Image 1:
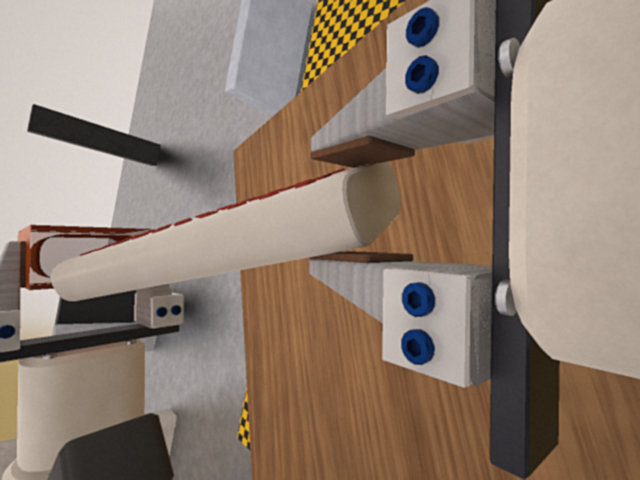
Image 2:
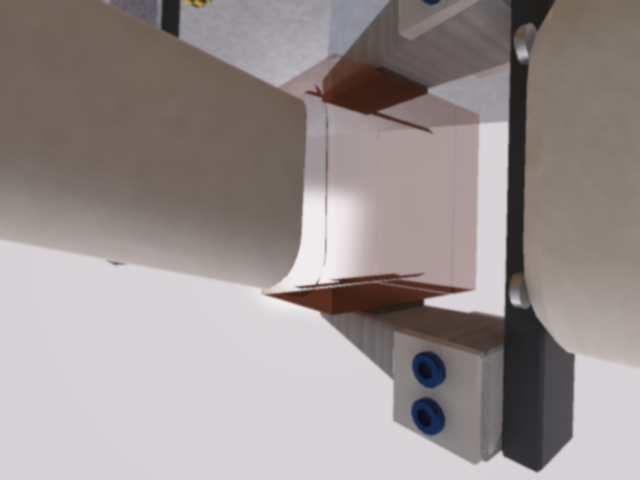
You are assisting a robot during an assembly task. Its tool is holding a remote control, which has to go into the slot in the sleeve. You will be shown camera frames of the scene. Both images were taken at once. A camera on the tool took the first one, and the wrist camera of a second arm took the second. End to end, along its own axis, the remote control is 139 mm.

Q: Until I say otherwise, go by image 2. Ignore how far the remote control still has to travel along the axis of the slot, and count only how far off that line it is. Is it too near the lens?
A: Yes
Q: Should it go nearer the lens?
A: No
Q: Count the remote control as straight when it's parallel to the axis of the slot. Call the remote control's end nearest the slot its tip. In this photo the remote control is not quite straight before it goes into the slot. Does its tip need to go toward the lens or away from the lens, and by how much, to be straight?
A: Away from the lens, 10°
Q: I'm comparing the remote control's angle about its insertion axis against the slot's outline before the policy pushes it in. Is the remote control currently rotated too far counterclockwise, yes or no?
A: Yes.
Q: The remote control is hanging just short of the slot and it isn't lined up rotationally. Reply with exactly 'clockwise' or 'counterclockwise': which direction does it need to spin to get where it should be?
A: clockwise
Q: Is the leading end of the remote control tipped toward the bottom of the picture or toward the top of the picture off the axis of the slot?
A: down
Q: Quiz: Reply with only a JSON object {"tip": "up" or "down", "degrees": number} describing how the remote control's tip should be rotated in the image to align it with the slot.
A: {"tip": "up", "degrees": 12}
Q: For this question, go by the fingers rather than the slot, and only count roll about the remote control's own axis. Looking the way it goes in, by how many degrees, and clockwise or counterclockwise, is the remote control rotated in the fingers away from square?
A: It's rotated 19° counterclockwise away from square.
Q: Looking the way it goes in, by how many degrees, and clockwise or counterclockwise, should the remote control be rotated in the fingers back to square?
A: It should be rotated 19° clockwise back to square.
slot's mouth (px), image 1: (98, 256)
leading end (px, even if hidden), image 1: (100, 269)
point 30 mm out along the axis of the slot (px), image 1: (117, 255)
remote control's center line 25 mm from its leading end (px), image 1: (130, 261)
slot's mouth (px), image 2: (291, 191)
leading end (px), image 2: (283, 189)
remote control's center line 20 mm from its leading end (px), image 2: (180, 154)
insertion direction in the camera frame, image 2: [0.79, 0.00, 0.62]
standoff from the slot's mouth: 6 mm
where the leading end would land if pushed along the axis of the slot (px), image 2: (307, 192)
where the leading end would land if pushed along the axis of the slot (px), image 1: (96, 269)
